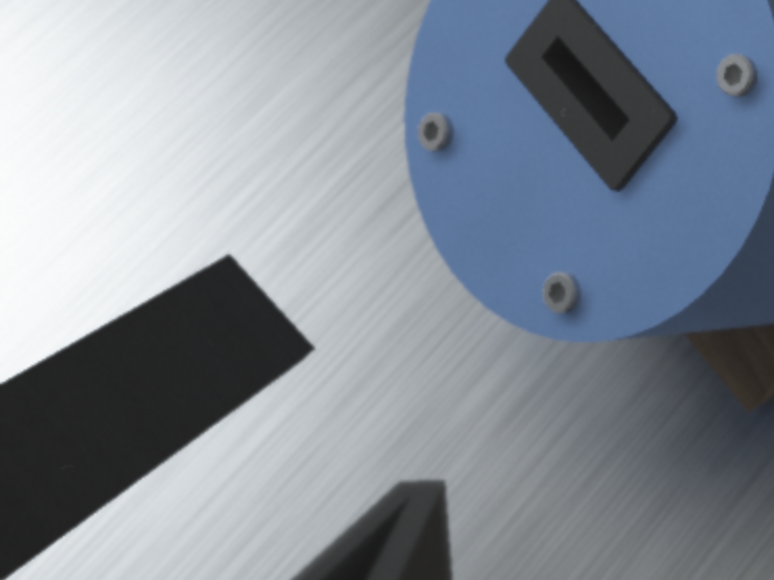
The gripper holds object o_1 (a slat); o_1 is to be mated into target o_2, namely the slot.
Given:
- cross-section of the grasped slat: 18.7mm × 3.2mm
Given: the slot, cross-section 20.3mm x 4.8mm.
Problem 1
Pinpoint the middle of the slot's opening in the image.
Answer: (584, 87)
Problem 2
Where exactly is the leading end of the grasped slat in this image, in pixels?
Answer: (266, 306)
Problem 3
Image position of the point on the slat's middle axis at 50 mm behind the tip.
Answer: (38, 454)
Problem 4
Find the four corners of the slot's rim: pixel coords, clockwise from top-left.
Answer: (557, 35), (630, 119), (612, 141), (541, 57)
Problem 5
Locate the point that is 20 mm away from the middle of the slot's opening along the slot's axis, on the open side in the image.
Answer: (504, 78)
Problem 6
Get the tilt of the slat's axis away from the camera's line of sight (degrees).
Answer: 37°
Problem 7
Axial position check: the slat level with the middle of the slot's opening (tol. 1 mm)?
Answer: no
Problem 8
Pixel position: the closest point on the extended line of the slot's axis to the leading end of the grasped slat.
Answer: (416, 68)
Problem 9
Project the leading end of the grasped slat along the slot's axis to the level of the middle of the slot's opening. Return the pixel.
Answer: (447, 296)
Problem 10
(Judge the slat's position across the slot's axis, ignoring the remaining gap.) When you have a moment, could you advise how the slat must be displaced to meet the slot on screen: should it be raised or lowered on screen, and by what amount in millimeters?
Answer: Raised, 34.4 mm
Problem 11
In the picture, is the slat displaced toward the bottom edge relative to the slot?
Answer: Yes
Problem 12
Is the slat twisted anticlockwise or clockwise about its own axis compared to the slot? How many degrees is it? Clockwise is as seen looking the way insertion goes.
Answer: clockwise, 9°
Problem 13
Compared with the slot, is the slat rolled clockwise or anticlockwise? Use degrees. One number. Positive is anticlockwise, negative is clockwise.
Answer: -9
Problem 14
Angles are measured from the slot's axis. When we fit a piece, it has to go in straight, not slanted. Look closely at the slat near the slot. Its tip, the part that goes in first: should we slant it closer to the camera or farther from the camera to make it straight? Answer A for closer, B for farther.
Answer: A
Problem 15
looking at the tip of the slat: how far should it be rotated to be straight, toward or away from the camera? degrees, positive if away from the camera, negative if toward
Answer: -16°
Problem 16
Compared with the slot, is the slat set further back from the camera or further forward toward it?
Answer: Further back
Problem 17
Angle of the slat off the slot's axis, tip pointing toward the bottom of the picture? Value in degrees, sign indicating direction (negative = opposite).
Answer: -17
